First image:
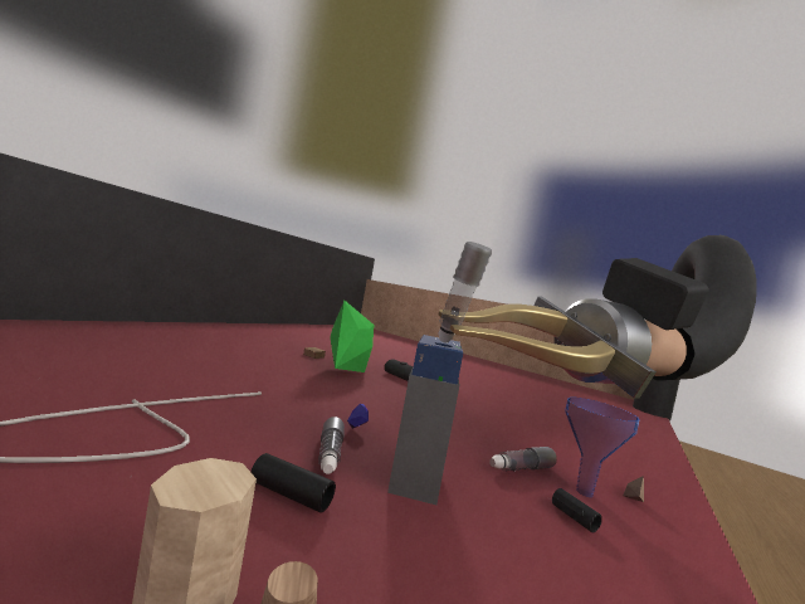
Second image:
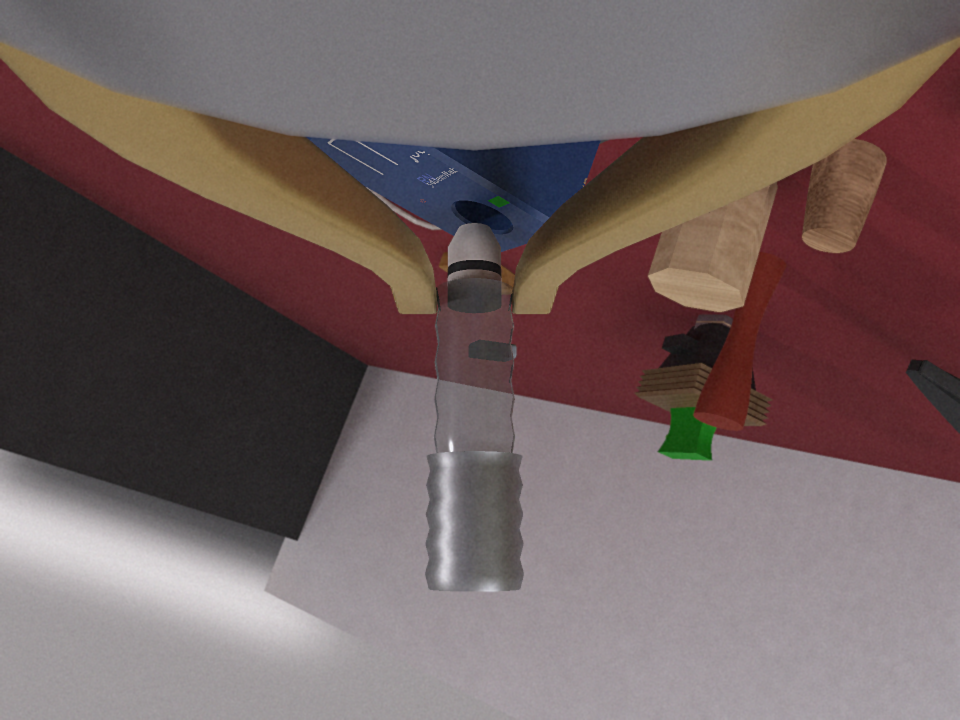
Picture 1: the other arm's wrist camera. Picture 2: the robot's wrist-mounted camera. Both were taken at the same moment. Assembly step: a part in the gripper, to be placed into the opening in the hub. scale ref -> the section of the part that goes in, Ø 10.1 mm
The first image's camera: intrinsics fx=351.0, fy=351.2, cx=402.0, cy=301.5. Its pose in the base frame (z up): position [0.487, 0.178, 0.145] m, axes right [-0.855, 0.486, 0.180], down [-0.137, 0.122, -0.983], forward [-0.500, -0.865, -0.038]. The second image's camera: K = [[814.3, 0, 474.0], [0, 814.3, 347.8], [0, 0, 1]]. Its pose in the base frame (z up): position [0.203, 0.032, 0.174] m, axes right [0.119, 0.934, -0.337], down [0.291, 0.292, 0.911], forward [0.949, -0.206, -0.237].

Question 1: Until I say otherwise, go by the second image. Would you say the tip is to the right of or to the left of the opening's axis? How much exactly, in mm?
1 mm left
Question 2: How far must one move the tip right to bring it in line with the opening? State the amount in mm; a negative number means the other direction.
1
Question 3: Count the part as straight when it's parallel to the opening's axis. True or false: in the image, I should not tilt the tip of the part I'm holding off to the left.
True
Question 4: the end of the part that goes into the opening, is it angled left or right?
left
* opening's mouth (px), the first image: (443, 344)
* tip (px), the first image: (443, 340)
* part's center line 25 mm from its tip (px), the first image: (456, 307)
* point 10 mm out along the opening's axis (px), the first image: (446, 330)
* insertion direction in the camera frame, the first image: [-0.18, 0.98, 0.04]
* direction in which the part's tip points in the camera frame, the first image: [-0.28, 0.89, 0.35]
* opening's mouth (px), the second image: (482, 217)
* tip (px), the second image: (474, 229)
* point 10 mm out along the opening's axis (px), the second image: (464, 263)
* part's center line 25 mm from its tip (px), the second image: (474, 356)
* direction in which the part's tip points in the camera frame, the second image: [0.00, -0.97, 0.23]
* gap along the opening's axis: 3 mm
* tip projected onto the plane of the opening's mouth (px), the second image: (479, 216)
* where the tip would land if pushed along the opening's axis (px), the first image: (443, 344)
